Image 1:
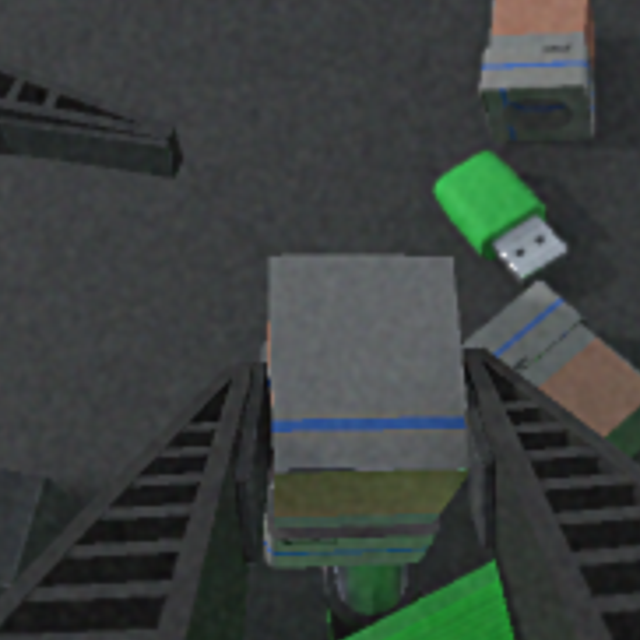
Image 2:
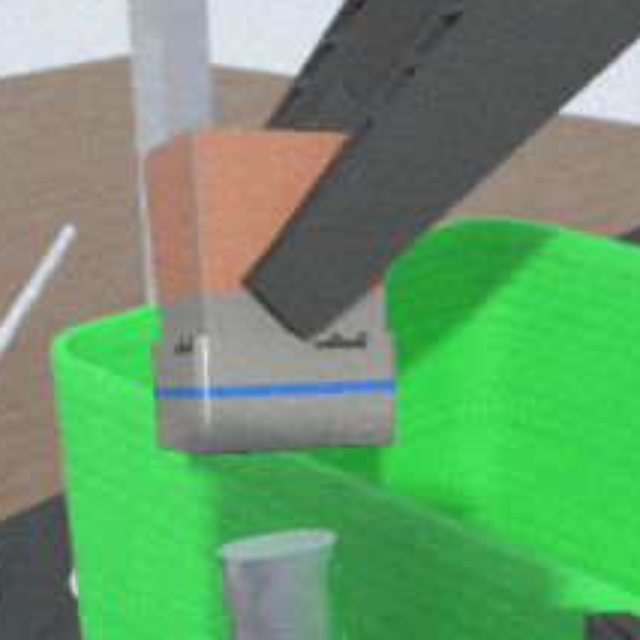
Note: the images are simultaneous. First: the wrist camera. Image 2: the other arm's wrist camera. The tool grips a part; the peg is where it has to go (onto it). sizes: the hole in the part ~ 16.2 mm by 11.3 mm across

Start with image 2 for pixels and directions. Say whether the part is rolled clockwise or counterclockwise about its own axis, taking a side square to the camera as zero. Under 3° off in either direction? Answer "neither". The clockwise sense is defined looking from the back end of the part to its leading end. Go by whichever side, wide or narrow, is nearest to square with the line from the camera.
counterclockwise
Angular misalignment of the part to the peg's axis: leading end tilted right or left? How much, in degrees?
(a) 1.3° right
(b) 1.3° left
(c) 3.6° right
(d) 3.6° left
d
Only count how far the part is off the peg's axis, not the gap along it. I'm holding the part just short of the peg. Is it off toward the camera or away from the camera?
It's off toward the camera.
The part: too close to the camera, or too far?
Too close
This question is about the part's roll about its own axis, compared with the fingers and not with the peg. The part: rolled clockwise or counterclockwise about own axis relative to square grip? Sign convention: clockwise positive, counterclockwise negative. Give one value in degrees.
+0.4
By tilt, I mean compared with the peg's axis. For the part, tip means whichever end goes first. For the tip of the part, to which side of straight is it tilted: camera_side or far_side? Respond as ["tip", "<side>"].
["tip", "camera_side"]
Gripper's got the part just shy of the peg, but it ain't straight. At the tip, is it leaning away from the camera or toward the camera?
Toward
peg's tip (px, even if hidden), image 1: (365, 511)
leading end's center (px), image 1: (340, 471)
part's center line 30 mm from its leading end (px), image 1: (363, 376)
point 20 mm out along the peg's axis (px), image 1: (361, 446)
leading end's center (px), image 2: (273, 447)
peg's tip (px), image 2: (277, 544)
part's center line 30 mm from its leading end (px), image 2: (263, 184)
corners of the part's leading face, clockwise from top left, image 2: (153, 449), (334, 439), (400, 444), (202, 455)
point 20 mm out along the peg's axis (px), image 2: (260, 383)
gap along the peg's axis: 12.8 mm
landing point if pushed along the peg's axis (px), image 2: (283, 549)
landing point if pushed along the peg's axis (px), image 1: (344, 511)
